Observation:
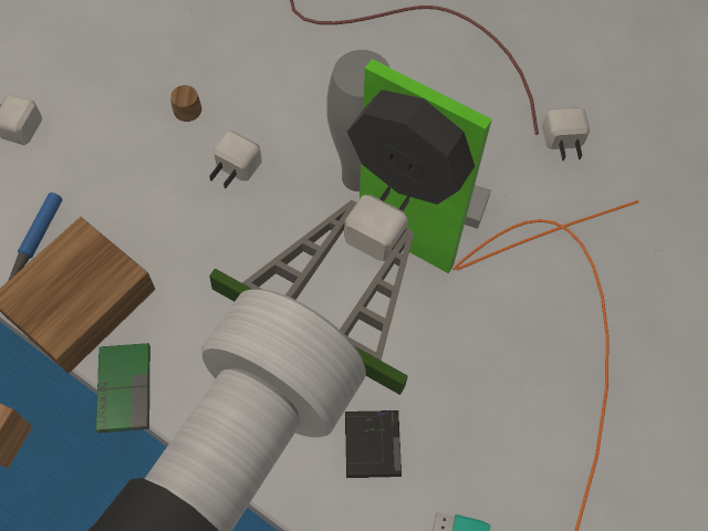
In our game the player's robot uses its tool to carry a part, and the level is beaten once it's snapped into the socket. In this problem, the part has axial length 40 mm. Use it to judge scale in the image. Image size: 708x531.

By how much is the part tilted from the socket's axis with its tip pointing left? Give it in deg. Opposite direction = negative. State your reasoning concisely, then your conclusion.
Tip at (398, 193)
30 mm back along its center line: (373, 231)
If it were straight, that would be at (372, 232)
The difference has a component of 0.3 px right
At about 1.76 px/mm, that's 0.3 / 1.76 = 0.2 mm
Its tail end leans asin(0.2 / 30) = 0° that way
=> 0
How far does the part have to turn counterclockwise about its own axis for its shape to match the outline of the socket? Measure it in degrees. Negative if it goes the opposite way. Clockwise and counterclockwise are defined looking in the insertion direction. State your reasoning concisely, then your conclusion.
Across its tip, its midline runs from (388, 188) to (409, 199)
Matched to the socket, that would run from (388, 188) to (409, 199)
So it's rolled about 0°
=> 0
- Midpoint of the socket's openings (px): (401, 163)
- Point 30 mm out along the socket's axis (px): (375, 200)
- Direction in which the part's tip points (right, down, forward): [0.50, -0.74, 0.44]
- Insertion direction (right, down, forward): [0.52, -0.76, 0.37]
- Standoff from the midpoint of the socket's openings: 18.3 mm
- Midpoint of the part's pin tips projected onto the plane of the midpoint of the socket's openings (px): (414, 170)
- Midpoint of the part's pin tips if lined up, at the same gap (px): (386, 186)
